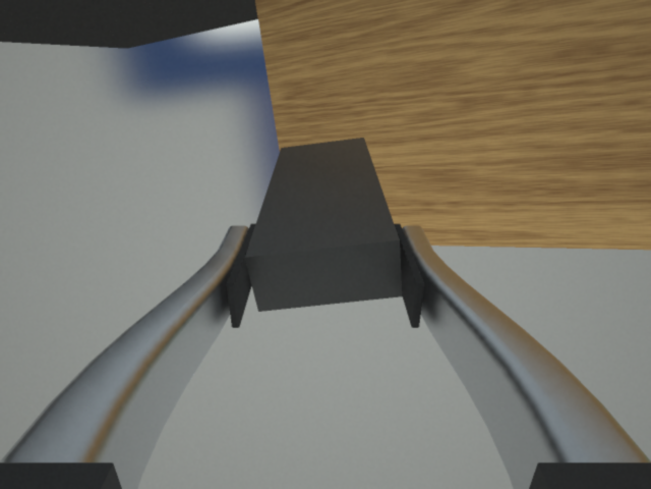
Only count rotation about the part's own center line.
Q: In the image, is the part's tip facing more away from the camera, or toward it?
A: Away
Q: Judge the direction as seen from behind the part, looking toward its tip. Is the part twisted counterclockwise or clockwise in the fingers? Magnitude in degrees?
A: 7 deg counterclockwise
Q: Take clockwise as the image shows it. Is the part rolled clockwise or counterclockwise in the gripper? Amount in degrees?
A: 7 deg counterclockwise
